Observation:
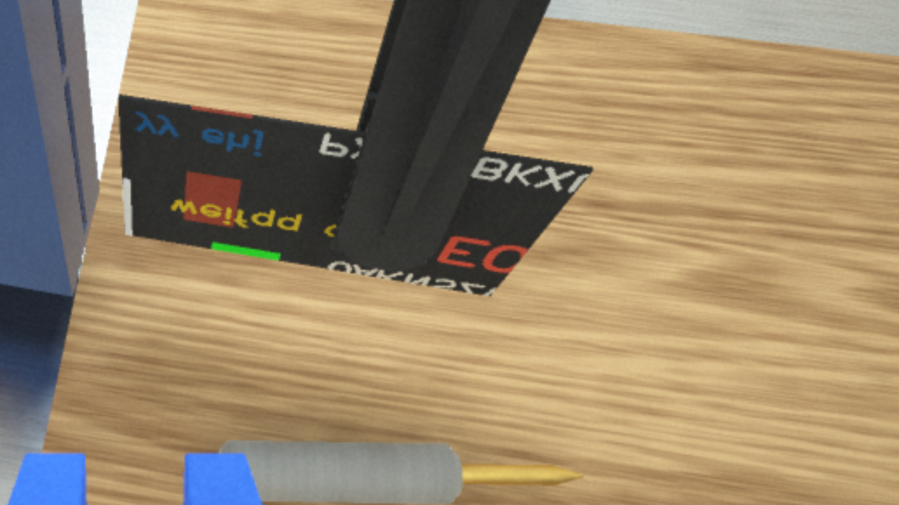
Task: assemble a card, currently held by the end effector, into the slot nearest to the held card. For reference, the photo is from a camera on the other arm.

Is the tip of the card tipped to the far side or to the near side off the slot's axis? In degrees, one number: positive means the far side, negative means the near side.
0

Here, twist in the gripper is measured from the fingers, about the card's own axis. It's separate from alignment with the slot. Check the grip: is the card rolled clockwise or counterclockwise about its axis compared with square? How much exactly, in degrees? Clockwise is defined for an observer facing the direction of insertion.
Counterclockwise, 13 degrees

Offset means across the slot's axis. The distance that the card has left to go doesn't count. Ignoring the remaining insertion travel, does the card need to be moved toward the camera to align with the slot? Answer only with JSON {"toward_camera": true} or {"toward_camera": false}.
{"toward_camera": true}

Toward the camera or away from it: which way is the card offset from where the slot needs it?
Away

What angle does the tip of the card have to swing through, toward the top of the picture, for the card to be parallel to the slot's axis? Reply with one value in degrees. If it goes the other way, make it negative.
0

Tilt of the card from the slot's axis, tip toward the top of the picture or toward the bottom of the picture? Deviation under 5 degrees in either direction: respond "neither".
neither

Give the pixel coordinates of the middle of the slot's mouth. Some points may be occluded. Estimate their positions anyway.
(77, 164)

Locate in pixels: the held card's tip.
(122, 173)

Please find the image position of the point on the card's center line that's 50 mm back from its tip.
(357, 211)

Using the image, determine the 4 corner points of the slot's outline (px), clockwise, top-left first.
(67, 81), (86, 222), (84, 229), (65, 89)

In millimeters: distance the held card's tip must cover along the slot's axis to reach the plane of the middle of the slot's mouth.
9.4 mm

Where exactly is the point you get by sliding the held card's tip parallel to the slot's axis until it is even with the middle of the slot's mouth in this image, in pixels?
(79, 166)
